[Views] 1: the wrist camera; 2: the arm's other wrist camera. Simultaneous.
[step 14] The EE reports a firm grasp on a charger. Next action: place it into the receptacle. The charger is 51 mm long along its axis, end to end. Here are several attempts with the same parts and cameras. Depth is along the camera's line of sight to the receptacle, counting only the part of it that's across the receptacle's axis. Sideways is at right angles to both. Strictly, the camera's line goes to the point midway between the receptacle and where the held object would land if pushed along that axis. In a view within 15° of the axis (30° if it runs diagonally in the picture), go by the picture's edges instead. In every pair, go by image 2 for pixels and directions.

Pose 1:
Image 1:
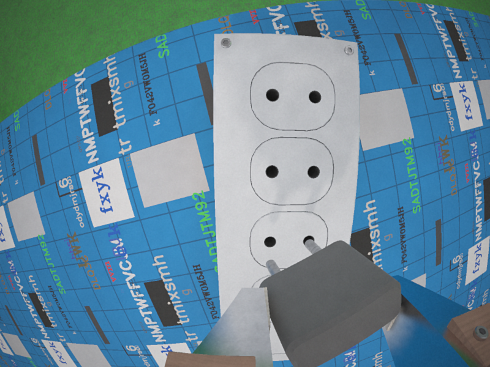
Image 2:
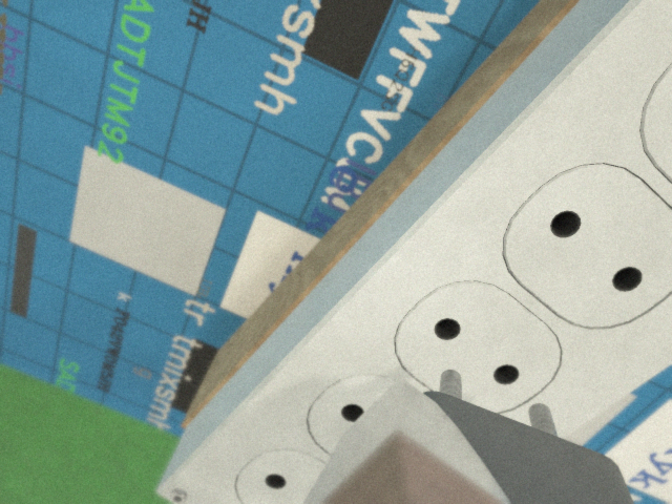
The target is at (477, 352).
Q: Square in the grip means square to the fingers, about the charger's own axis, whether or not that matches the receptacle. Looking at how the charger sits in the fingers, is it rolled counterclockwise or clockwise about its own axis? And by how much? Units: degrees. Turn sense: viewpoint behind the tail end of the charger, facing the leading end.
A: counterclockwise, 24°

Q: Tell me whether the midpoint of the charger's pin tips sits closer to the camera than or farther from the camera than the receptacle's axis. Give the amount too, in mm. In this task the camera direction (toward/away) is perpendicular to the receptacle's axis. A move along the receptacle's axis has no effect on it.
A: farther, 1.8 mm

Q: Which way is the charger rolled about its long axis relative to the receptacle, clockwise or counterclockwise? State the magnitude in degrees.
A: counterclockwise, 24°

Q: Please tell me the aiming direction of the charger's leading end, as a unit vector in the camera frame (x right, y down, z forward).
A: [0.23, -0.31, 0.92]

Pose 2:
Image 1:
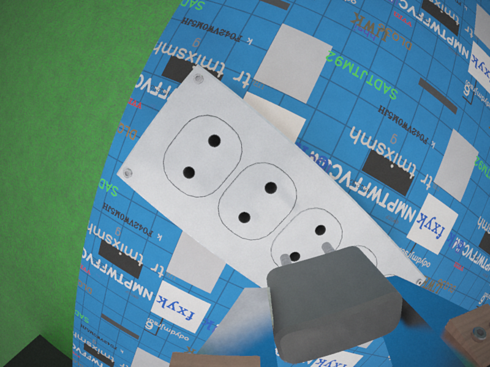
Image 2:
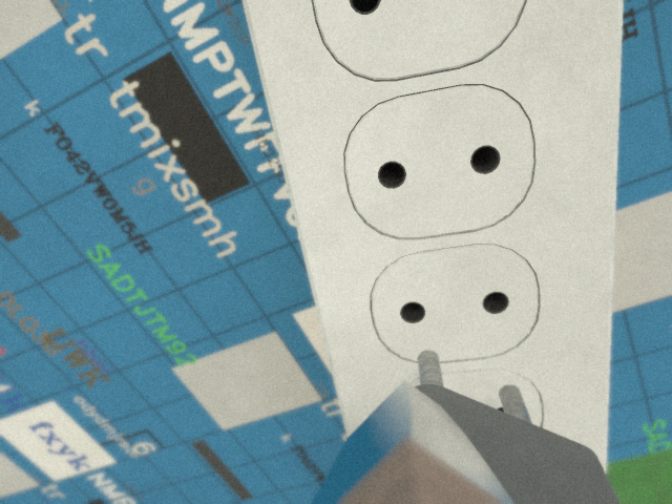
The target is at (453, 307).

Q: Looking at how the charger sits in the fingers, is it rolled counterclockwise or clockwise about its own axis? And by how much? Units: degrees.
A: counterclockwise, 15°

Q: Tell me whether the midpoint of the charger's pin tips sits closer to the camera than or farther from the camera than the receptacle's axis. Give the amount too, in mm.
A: farther, 6.4 mm

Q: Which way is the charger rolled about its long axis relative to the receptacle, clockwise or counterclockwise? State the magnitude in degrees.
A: clockwise, 35°

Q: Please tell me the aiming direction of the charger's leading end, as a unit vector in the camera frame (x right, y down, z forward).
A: [0.08, -0.42, 0.90]

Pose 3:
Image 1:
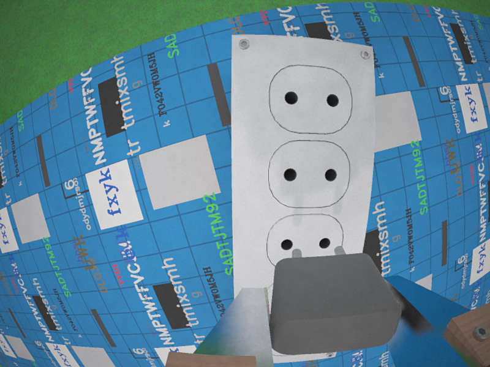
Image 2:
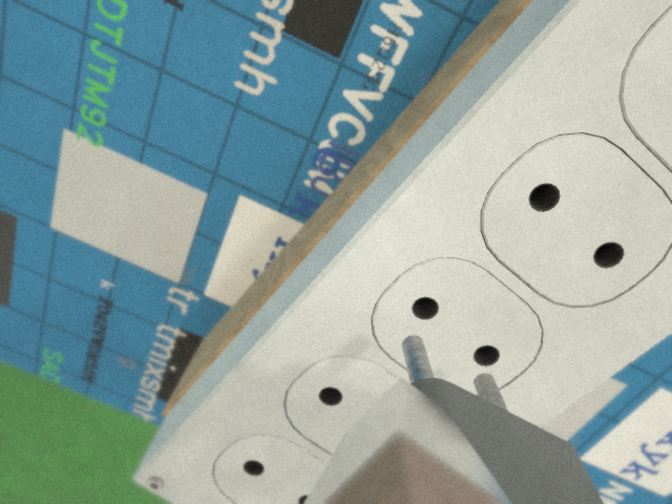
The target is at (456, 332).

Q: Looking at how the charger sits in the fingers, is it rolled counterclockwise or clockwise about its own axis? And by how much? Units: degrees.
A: counterclockwise, 5°

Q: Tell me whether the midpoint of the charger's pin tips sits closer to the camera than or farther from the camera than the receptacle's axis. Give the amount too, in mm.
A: closer, 1.2 mm

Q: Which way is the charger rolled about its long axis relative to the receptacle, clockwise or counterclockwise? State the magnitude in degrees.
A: counterclockwise, 5°

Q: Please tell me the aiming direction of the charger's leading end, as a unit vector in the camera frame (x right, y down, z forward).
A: [-0.04, -0.50, 0.87]

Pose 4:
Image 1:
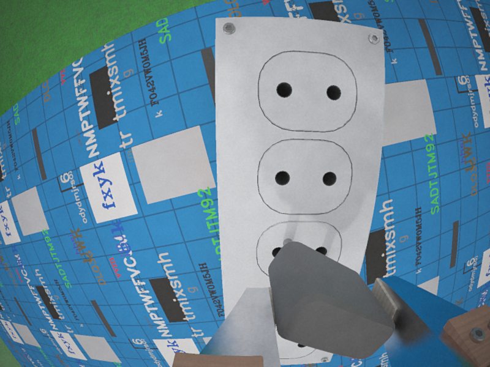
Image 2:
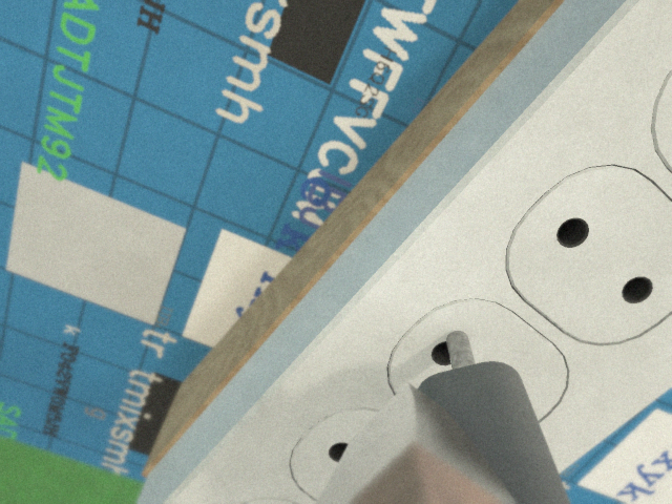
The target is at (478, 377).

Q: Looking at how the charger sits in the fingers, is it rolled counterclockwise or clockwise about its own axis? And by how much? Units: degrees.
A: clockwise, 30°

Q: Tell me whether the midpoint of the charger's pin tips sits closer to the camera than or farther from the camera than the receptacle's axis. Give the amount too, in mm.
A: closer, 1.8 mm

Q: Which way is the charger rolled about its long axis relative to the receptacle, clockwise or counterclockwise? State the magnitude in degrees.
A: clockwise, 30°

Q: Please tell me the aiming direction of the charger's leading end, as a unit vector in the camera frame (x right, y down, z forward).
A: [0.08, -0.42, 0.90]

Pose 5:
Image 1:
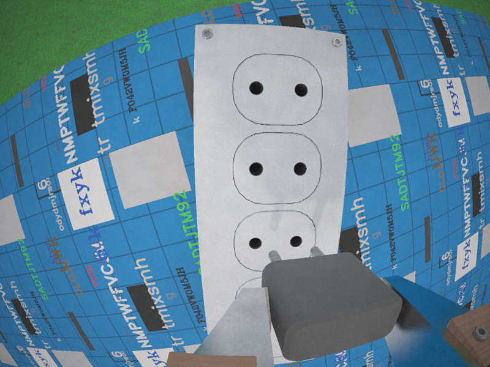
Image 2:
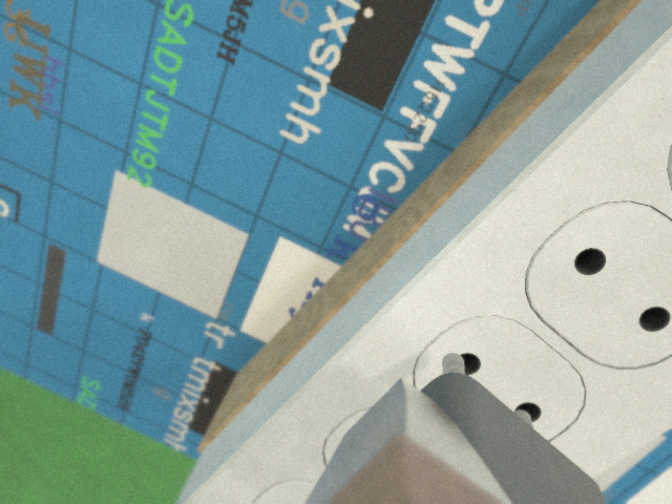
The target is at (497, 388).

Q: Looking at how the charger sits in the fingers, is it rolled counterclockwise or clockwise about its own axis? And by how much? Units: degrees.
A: 0°

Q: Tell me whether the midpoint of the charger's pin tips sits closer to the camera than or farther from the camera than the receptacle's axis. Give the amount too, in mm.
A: closer, 6.4 mm

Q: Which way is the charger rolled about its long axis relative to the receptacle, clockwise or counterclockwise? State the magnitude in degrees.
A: 0°

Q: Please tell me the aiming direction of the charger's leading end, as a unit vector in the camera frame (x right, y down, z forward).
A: [0.18, -0.33, 0.93]

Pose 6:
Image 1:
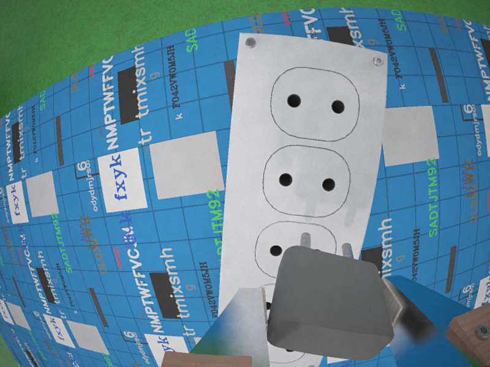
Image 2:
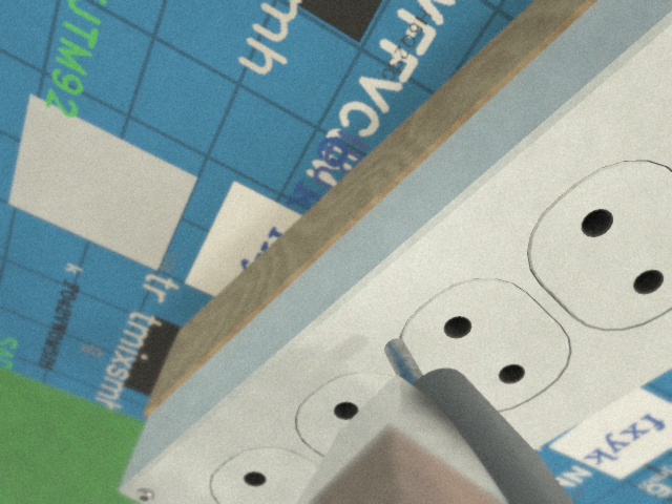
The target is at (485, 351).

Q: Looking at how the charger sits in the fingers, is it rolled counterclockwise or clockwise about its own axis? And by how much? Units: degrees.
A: clockwise, 11°

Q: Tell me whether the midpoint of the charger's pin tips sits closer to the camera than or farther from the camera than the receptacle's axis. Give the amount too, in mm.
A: closer, 5.5 mm

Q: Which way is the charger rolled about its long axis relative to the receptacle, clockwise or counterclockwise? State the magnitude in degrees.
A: clockwise, 7°

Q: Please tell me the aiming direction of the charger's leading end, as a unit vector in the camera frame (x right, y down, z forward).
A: [-0.21, -0.41, 0.89]
